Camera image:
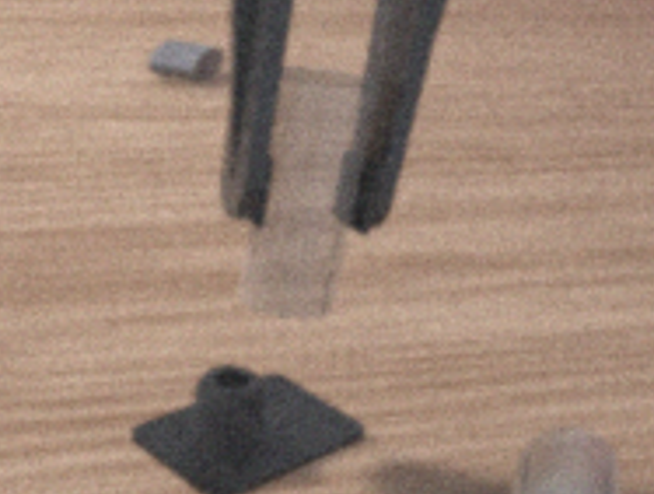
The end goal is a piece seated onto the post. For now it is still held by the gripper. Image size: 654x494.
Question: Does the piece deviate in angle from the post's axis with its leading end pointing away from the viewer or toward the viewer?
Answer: toward
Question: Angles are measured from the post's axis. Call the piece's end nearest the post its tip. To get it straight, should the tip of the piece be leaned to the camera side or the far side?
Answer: Lean it 6° to the far side.
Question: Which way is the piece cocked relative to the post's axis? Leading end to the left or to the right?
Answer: left
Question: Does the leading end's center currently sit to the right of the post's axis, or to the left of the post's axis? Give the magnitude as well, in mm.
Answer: right, 10.1 mm
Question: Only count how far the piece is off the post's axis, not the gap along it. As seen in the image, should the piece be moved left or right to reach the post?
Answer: Left
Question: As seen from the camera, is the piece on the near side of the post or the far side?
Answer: far
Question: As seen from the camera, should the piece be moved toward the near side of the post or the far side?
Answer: near
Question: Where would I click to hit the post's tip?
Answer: (232, 379)
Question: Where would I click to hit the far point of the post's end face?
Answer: (234, 365)
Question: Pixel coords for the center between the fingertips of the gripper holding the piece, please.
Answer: (299, 221)
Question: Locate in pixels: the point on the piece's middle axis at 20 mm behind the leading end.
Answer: (300, 215)
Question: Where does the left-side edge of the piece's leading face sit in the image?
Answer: (238, 295)
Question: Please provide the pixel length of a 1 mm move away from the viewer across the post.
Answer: 2.1
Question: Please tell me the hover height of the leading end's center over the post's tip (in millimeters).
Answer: 19.1 mm
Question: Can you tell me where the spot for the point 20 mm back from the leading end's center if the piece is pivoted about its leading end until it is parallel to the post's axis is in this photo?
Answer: (296, 218)
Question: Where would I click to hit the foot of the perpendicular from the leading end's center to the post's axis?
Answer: (239, 306)
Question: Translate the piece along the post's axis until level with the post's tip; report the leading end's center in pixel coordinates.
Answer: (275, 374)
